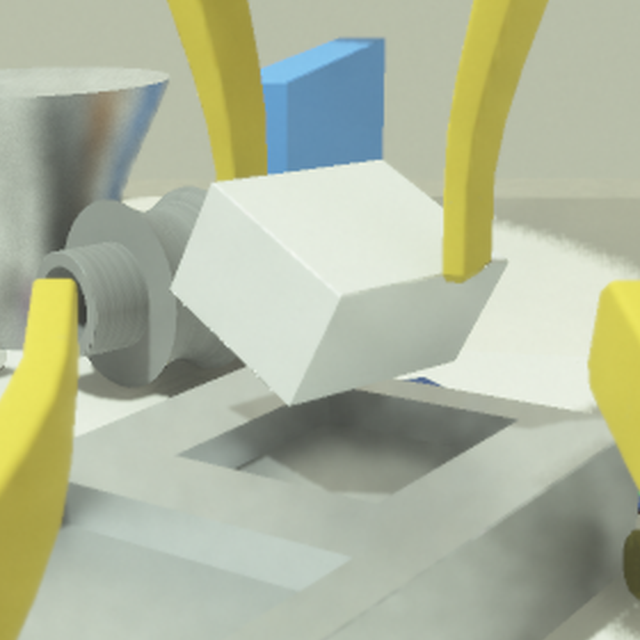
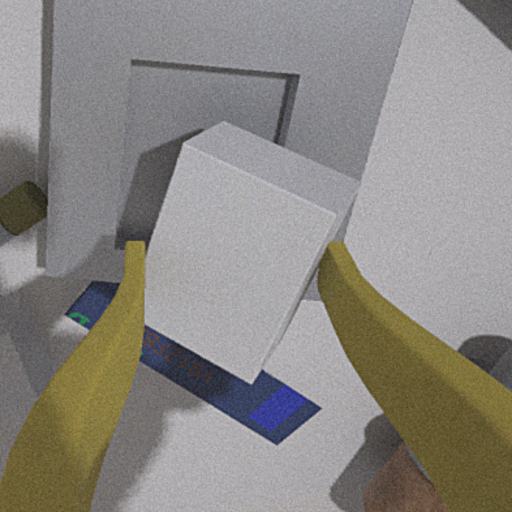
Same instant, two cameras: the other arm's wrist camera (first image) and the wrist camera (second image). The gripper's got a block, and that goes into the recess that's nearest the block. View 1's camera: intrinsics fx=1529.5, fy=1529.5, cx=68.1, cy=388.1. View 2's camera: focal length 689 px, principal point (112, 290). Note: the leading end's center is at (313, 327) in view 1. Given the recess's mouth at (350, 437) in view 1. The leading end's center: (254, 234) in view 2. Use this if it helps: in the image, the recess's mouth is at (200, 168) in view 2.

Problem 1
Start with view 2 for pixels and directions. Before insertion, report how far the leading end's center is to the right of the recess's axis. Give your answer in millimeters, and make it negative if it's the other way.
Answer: 10.2

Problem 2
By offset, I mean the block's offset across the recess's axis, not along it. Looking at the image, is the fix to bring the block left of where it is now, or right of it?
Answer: The fix is to bring it left.

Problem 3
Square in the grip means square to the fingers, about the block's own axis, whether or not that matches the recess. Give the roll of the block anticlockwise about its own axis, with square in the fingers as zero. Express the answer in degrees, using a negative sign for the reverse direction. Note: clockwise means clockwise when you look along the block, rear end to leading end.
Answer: -18

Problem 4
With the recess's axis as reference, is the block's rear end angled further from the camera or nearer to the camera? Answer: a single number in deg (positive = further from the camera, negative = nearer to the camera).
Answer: -13

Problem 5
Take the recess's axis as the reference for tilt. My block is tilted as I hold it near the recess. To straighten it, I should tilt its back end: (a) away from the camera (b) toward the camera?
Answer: a

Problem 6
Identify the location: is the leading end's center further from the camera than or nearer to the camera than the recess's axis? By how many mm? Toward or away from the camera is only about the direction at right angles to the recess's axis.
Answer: 14.4 mm further

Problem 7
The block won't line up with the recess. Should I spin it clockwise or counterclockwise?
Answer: Spin it 11° counterclockwise.

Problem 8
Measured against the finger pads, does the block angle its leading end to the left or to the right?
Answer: right
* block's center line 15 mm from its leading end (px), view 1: (342, 266)
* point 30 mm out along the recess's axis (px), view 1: (353, 284)
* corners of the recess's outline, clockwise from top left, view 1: (174, 455), (329, 384), (519, 419), (376, 503)
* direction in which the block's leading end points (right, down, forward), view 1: [-0.27, 0.76, 0.58]
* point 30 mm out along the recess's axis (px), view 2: (207, 216)
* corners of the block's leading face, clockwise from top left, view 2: (225, 122), (360, 182), (281, 337), (168, 276)
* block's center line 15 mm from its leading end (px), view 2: (234, 254)
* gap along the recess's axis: 17.4 mm
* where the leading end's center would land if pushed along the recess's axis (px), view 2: (246, 206)
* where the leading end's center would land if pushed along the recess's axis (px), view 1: (313, 410)
